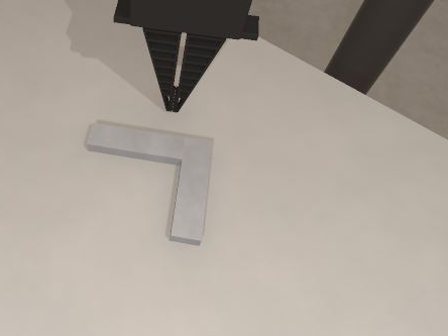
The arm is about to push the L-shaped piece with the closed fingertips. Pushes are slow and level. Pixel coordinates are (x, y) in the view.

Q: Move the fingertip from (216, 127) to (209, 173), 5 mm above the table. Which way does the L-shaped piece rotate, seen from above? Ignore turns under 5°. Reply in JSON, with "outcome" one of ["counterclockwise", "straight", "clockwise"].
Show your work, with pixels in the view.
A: In the view, it goes mostly down.
The center of mass is at (165, 167).
The push's line passes right of the center of mass.
Pushing down, right of the center of mass, turns it clockwise.
Answer: {"outcome": "clockwise"}
